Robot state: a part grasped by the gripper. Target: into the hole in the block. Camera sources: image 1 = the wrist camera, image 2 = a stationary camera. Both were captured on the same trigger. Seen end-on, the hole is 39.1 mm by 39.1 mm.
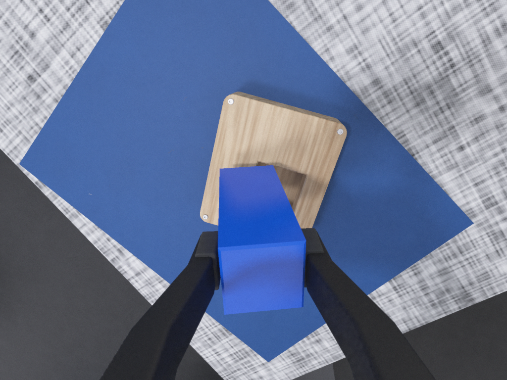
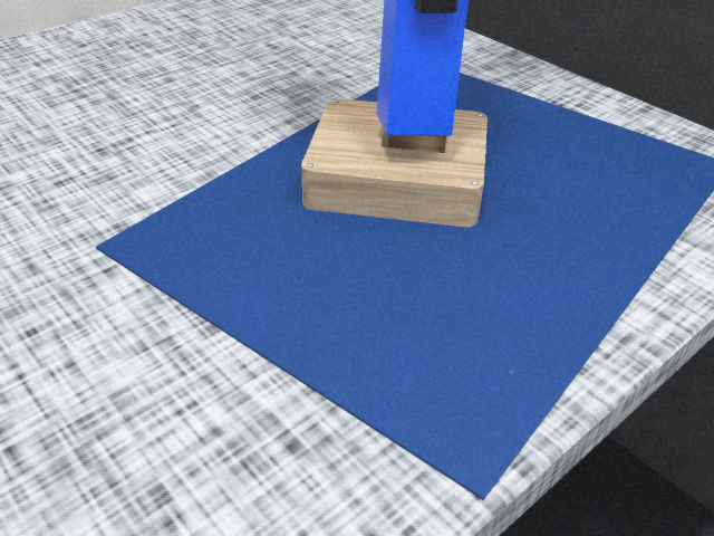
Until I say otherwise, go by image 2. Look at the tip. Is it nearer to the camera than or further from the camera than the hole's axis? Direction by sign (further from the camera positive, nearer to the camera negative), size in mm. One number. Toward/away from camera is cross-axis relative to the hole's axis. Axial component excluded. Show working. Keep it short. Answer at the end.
Image 2: tip at (412, 126), hole at (416, 133)
Image 1: tip at (247, 190), hole at (275, 191)
Let g be the gap along the axis, d the offset away from image 2's camera, and s the offset to the right in image 2
s ≈ -2.3 mm
In image 2 it looks 4.3 mm out along the axis: 0.87 g + 0.49 d = 4.3
In image 1 it looks -21.0 mm across the axis (right is positive): 0.99 d - 0.12 s = -21.0
Solving: g = 17.0 mm, d = -21.5 mm
Answer: -21.5
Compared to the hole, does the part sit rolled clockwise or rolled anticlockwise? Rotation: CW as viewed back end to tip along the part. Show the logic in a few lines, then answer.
Across its tip, its midline runs from (383, 125) to (442, 126)
Matched to the hole, that would run from (383, 123) to (443, 129)
So it's rolled about 16° anticlockwise
Answer: Anticlockwise
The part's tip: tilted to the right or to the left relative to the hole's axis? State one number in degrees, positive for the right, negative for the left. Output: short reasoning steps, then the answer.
Tip at (412, 126)
50 mm back along its center line: (420, 40)
If it were straight, that would be at (419, 46)
The difference has a component of 1.3 px to the right
At about 1.78 px/mm, that's 1.3 / 1.78 = 0.7 mm
Its back end leans asin(0.7 / 50) = 1° that way, so its tip points to the left
Answer: -1
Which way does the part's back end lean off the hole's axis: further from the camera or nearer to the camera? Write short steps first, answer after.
If it were straight, the part would be seen about 61° from end-on
It's seen about 73° from end-on
Its back end leans 73 - 61 = 12° further from the camera, so its tip points nearer to the camera
Answer: Further
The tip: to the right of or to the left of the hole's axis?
Left
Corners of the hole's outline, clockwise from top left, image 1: (258, 161), (306, 175), (292, 218), (246, 205)
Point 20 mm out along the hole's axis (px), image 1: (274, 200)
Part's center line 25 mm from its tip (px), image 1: (250, 205)
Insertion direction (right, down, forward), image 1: [0.10, -0.36, 0.93]
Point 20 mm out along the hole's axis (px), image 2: (418, 105)
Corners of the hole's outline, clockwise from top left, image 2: (389, 116), (448, 121), (444, 152), (381, 145)
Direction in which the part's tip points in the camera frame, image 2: [-0.05, 0.87, 0.48]
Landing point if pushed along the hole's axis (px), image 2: (411, 150)
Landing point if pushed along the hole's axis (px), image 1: (250, 182)
